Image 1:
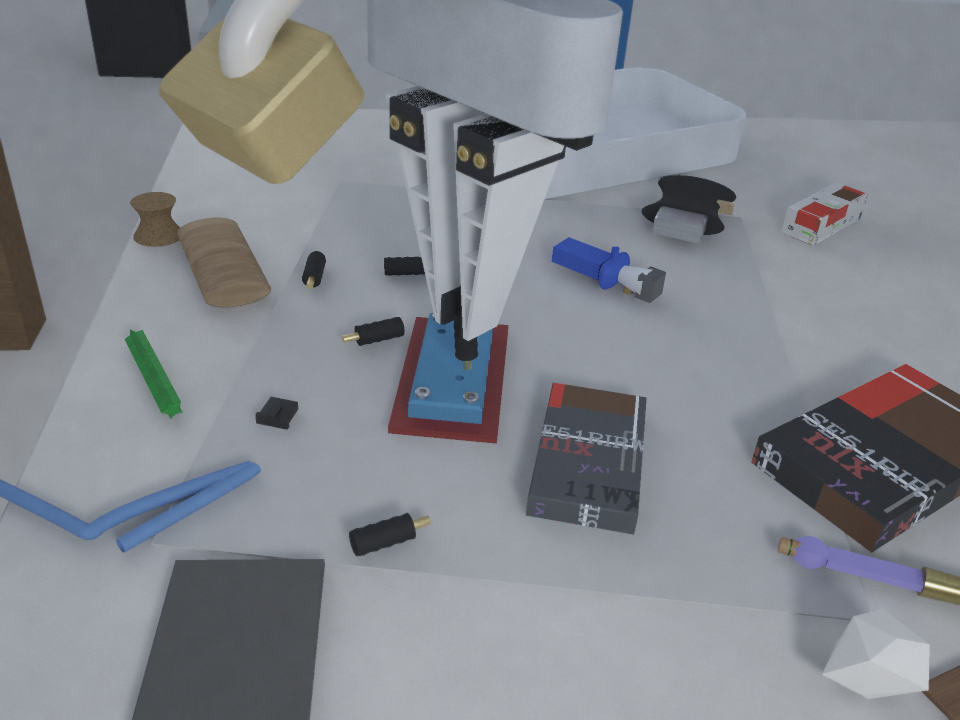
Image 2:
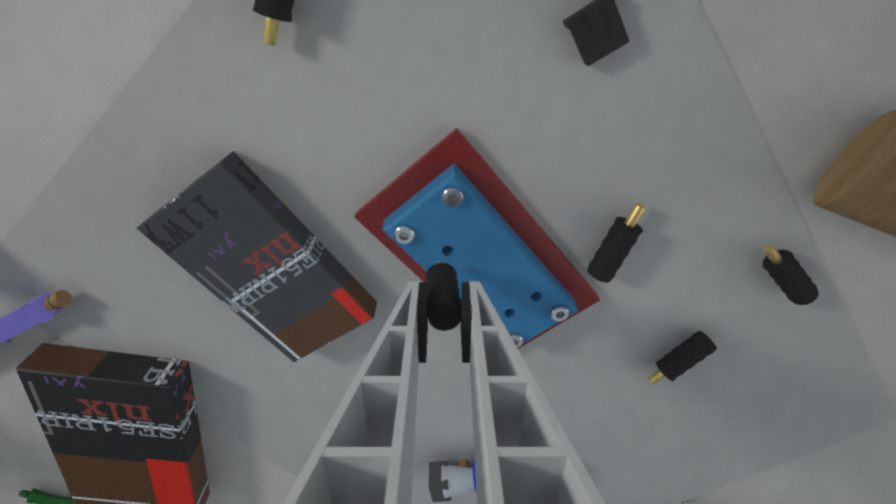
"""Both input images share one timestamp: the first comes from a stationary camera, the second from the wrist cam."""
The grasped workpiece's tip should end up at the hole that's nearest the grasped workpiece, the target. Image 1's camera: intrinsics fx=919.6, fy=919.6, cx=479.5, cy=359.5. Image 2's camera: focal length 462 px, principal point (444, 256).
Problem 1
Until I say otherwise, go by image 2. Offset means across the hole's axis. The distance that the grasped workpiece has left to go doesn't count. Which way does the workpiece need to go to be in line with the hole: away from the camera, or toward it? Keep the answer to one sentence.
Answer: It needs to go toward the camera.
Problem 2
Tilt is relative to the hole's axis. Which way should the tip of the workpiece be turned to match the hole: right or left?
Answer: Right
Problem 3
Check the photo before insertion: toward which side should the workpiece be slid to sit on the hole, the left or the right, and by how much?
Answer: The right, 2.5 mm
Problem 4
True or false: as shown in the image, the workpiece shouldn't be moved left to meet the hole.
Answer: True
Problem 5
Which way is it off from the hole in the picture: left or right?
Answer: Left
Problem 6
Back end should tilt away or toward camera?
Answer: away
